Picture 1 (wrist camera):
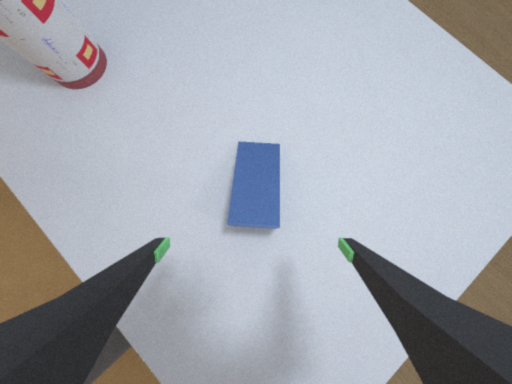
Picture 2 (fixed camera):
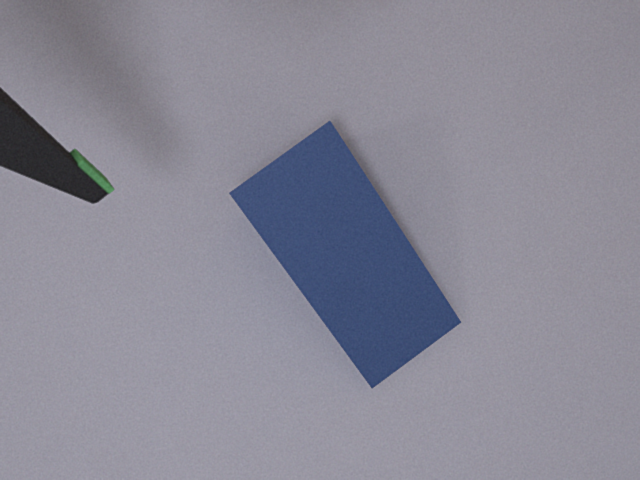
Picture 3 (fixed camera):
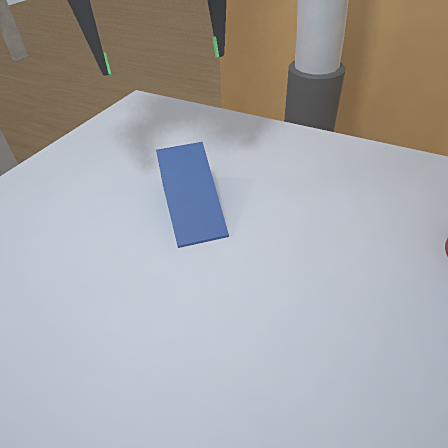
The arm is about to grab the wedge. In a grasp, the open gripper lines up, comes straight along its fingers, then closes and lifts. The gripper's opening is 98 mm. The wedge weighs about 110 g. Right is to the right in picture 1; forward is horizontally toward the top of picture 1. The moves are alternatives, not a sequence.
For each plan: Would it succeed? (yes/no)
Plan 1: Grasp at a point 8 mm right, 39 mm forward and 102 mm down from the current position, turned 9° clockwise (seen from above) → yes
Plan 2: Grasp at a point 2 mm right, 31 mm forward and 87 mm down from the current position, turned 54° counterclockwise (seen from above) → no
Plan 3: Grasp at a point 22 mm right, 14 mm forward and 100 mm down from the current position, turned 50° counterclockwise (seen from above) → no
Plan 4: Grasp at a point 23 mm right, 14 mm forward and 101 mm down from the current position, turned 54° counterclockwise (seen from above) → no
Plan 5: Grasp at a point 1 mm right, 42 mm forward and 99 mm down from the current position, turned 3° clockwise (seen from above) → yes
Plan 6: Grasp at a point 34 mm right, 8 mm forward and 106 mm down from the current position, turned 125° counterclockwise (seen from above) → no
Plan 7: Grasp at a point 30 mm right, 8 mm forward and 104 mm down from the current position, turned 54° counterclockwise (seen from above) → no
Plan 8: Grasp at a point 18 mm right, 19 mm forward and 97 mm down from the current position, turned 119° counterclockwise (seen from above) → no
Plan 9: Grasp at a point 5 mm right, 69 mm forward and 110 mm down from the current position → yes
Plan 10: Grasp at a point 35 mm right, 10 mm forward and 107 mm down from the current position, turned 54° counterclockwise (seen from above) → no
